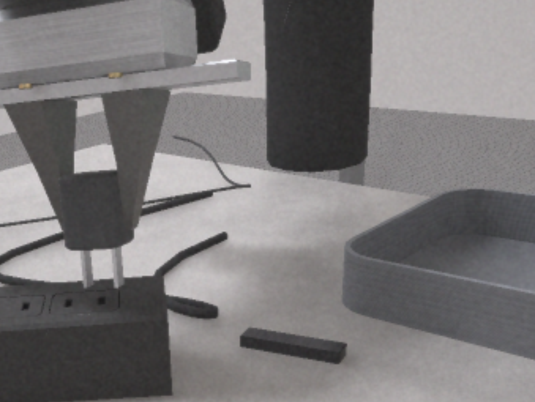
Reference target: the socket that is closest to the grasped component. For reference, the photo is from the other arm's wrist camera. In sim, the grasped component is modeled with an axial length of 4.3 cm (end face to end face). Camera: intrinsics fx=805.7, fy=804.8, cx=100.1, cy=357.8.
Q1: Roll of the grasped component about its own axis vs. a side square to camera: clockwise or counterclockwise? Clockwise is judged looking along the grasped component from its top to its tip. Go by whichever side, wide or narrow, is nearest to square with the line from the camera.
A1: clockwise

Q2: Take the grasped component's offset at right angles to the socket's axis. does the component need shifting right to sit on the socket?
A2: no
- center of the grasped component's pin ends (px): [104, 287]

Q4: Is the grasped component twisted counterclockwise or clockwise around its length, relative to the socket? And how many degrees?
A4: clockwise, 20 degrees
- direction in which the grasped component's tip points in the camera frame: [0.09, 0.96, 0.26]
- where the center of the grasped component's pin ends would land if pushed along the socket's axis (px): [105, 300]
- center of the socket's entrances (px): [85, 301]

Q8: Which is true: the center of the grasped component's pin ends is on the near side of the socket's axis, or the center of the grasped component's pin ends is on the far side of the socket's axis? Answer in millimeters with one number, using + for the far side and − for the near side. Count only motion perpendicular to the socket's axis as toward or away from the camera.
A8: -1

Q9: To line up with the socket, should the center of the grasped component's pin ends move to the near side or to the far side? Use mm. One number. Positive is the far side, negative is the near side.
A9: 1
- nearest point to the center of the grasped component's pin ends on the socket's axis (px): [83, 288]
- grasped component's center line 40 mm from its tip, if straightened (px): [94, 183]
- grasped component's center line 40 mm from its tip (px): [94, 180]

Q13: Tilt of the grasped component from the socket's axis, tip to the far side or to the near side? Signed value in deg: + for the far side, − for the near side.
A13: -11

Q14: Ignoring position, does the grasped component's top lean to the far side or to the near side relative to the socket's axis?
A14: far side
